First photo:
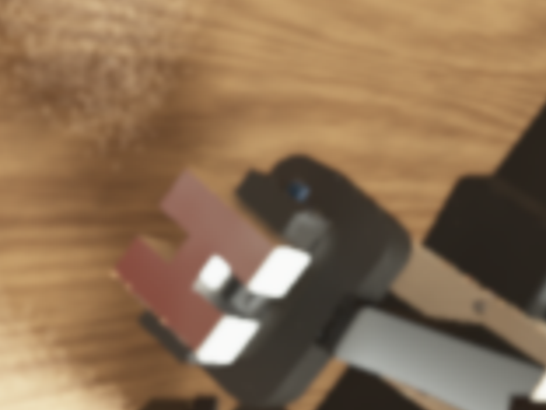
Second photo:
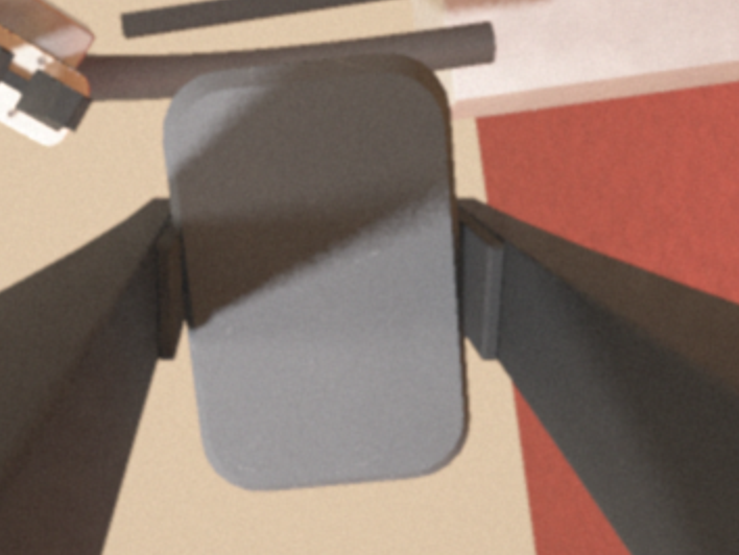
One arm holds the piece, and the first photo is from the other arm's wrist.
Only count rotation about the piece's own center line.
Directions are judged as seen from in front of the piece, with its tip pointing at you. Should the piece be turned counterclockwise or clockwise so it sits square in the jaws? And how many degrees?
Counterclockwise, 6°
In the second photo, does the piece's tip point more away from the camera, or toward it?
Away
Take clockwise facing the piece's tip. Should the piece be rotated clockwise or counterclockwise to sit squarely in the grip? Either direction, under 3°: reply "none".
Counterclockwise
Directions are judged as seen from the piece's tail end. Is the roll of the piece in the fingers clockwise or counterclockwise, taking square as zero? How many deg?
Counterclockwise, 6°
